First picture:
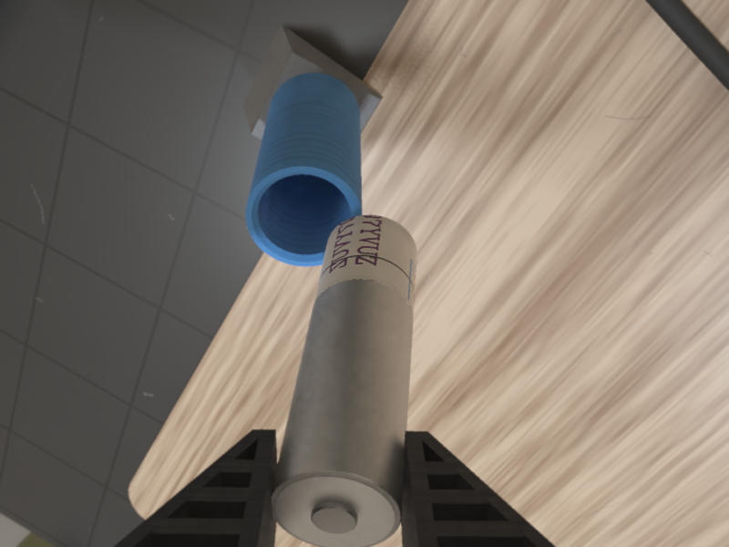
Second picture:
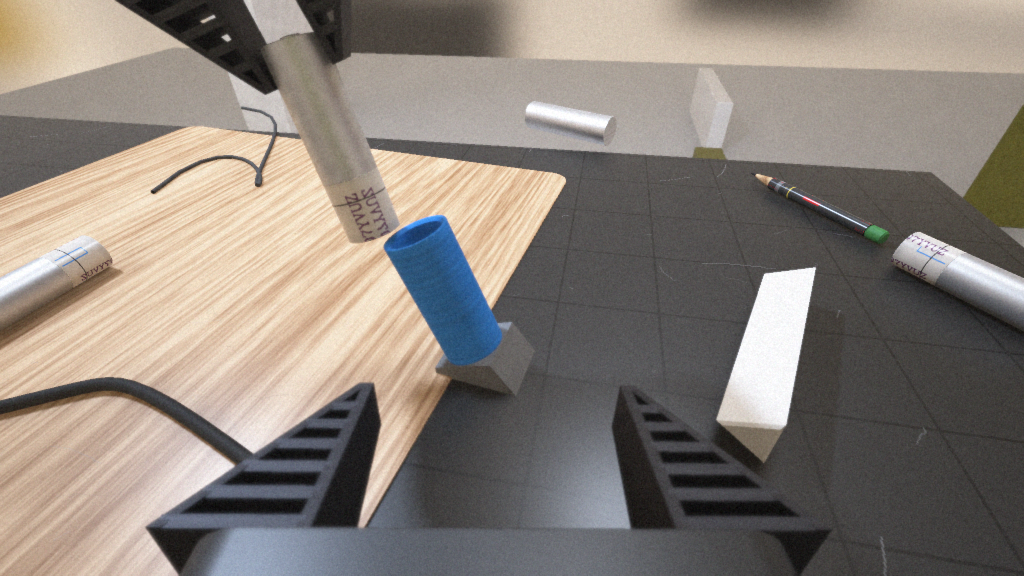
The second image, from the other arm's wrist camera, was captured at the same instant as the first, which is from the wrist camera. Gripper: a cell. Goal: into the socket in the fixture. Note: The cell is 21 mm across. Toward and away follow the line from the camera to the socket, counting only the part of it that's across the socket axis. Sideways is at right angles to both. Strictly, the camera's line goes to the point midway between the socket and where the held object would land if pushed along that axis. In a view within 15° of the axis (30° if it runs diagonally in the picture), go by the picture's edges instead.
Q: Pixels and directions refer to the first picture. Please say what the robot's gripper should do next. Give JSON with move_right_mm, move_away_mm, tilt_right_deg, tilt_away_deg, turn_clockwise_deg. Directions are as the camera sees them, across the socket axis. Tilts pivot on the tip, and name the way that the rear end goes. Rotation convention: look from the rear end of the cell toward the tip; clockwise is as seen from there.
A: {"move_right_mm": -15.9, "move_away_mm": -5.8, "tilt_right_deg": 6, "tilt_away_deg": -3, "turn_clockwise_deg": 0}
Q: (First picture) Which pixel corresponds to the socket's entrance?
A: (304, 218)
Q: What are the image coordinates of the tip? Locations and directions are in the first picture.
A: (371, 252)
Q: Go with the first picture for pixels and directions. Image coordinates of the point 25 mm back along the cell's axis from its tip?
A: (361, 323)
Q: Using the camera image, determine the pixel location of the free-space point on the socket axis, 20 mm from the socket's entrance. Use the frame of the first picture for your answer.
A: (298, 268)
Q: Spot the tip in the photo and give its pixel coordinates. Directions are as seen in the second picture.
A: (375, 232)
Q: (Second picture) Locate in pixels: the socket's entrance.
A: (414, 232)
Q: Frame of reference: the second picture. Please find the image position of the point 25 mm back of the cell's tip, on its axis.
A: (348, 171)
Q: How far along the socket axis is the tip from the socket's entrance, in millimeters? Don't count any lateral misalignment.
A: 4.2 mm
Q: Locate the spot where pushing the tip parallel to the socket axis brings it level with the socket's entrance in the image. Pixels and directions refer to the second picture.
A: (380, 241)
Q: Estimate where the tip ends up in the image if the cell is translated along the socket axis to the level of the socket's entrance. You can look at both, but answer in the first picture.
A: (371, 242)
